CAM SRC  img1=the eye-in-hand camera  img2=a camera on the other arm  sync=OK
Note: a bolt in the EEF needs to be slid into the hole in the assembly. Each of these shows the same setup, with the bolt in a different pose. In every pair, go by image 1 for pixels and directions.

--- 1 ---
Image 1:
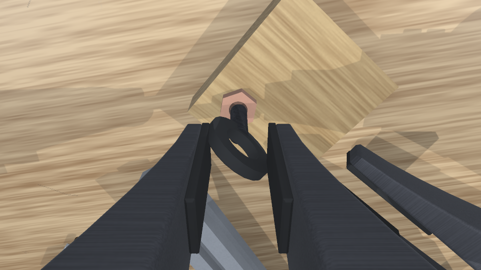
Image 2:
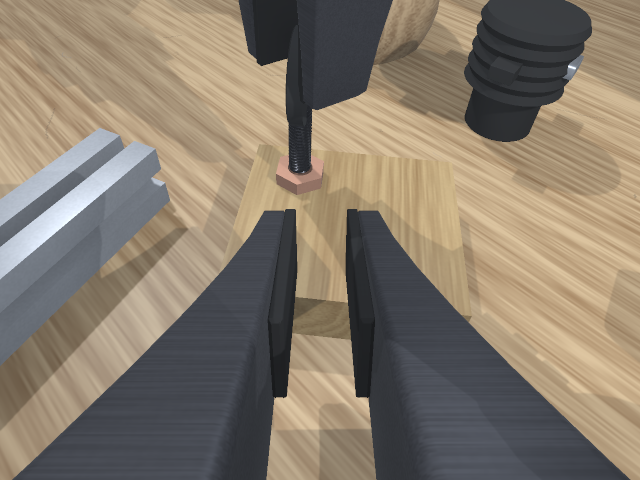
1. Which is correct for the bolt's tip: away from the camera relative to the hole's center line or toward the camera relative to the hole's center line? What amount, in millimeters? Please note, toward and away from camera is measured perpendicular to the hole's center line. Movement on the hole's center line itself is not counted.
away, 0.3 mm

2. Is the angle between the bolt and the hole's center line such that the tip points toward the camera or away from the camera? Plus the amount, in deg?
0°

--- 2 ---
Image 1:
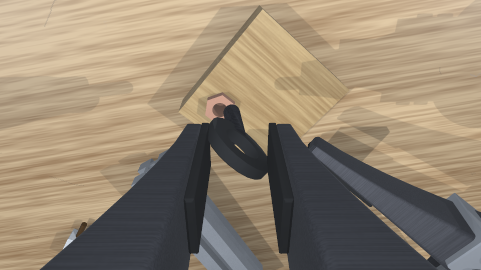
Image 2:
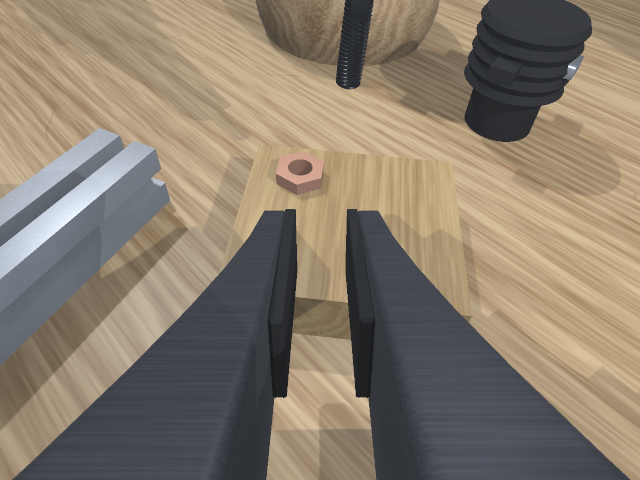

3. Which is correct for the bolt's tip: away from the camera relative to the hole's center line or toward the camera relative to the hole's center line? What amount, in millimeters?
toward, 10.0 mm

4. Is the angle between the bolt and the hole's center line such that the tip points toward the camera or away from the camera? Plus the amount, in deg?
0°

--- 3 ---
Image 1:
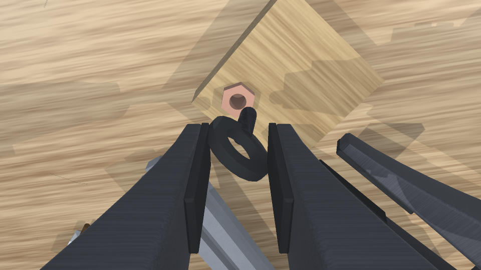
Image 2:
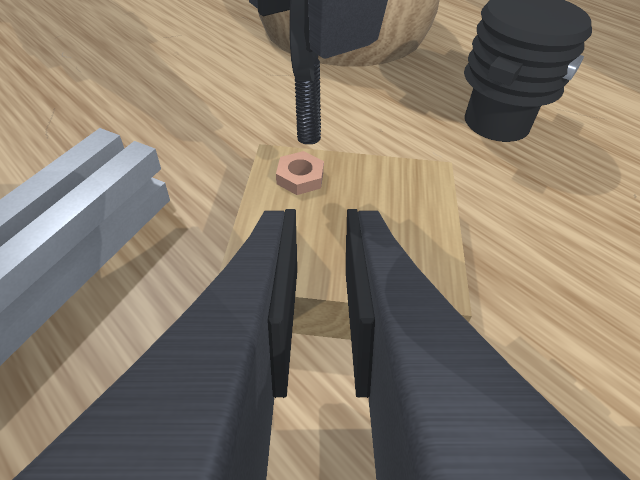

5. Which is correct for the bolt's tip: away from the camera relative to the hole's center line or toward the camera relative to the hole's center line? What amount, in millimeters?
away, 0.1 mm

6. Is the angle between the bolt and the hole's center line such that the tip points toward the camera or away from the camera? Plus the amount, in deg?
away, 2°
